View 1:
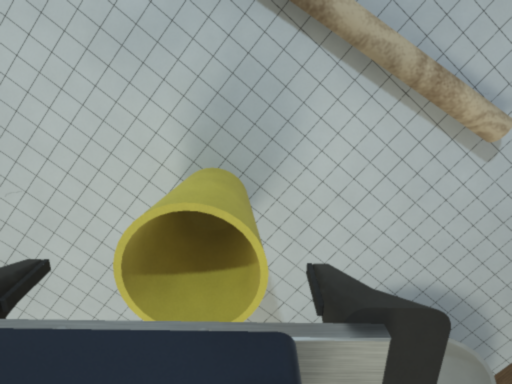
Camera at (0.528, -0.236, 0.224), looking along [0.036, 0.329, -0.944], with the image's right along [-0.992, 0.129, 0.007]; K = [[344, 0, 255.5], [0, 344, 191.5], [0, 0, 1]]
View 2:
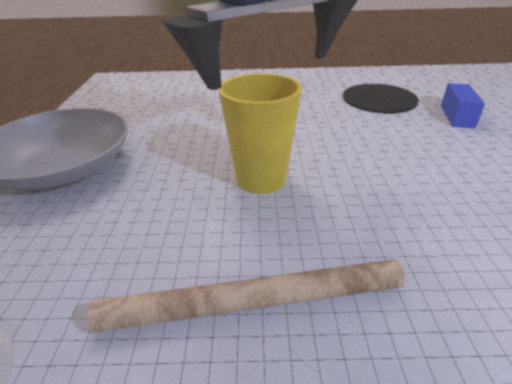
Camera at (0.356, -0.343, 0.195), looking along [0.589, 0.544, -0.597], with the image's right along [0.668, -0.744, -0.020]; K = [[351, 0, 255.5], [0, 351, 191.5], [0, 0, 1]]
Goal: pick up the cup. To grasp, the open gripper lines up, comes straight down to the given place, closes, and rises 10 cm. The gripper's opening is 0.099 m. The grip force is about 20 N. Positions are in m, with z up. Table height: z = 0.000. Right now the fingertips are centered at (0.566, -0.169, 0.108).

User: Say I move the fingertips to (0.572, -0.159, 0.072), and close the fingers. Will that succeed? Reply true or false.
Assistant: true

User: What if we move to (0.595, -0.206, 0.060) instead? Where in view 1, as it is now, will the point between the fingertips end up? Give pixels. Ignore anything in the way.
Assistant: (124, 156)

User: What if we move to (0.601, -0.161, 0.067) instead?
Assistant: (131, 244)

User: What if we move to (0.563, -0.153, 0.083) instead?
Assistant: (204, 268)

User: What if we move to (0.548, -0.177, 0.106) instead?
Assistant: (221, 242)
